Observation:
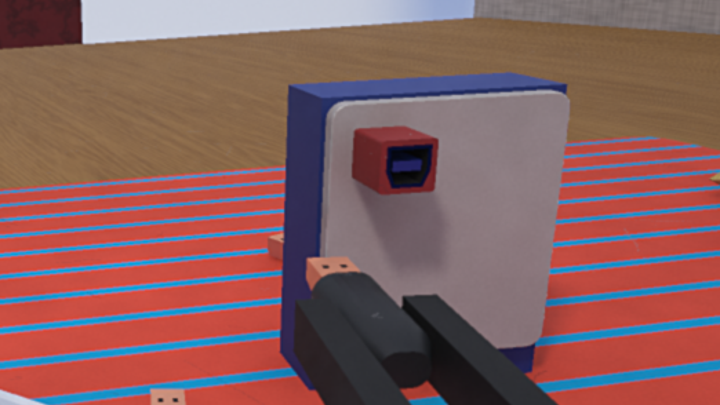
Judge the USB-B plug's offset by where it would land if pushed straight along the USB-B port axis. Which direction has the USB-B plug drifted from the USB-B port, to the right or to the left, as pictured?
It has drifted to the left.
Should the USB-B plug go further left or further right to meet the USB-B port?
right
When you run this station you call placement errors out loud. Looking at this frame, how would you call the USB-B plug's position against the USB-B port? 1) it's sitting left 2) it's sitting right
1
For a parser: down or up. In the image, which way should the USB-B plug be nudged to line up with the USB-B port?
up
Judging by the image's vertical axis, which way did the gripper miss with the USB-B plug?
Down
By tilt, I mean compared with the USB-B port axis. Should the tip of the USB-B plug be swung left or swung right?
It should be swung left.
